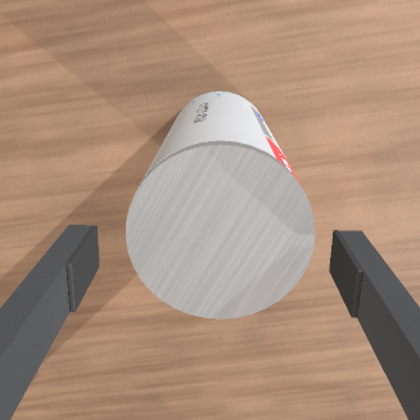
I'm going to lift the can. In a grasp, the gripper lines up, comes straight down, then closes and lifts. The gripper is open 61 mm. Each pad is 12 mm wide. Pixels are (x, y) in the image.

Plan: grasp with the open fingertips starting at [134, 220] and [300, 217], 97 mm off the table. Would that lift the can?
Yes.
